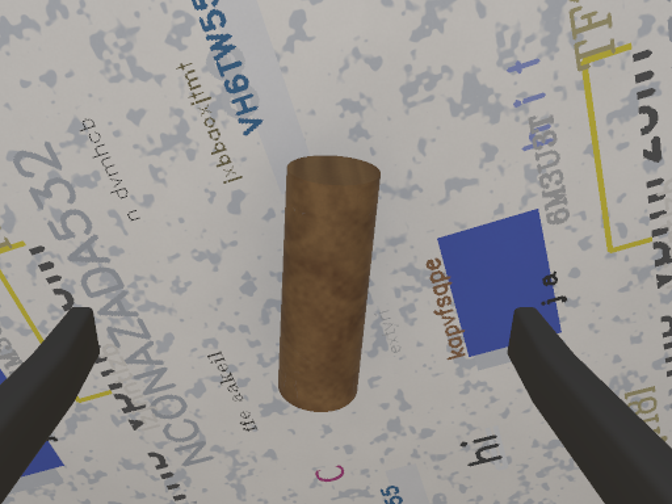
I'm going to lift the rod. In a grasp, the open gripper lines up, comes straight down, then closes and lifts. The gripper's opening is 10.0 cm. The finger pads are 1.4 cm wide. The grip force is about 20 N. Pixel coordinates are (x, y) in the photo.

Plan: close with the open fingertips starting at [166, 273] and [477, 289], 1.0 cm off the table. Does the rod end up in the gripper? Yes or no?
Yes
